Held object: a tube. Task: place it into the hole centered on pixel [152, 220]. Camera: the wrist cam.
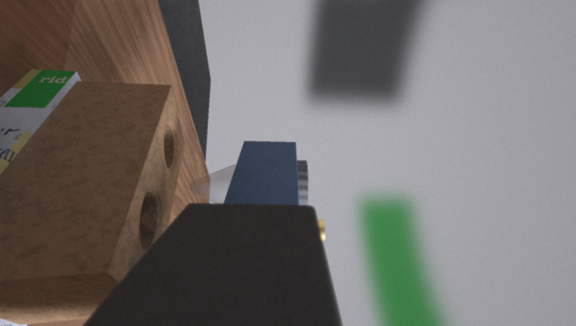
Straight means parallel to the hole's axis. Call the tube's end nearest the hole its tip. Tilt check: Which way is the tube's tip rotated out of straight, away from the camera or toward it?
The tip is rotated 9° away from the camera.
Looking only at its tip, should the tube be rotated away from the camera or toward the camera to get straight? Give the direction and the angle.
Toward the camera, 9°
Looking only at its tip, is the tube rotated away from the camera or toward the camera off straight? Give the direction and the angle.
Away from the camera, 9°
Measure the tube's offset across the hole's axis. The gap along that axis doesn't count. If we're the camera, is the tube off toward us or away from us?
away from us
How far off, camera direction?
12.5 mm too far from the camera.
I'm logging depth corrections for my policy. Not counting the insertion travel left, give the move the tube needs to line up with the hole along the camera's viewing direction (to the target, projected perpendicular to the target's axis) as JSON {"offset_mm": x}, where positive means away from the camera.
{"offset_mm": -12.5}
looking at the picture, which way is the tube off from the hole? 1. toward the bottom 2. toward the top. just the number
2
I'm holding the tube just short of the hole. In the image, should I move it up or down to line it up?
down
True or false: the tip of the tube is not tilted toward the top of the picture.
False
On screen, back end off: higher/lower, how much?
Lower, 3°
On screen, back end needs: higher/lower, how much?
Higher, 3°
